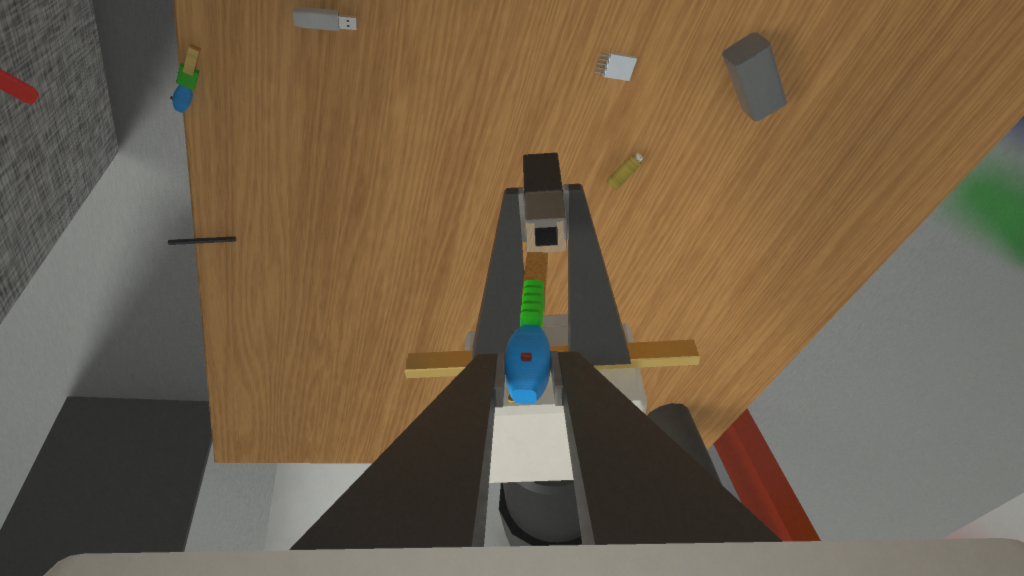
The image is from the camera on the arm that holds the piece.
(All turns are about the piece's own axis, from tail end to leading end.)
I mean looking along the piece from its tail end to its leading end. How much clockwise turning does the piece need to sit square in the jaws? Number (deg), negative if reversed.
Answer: +0.1
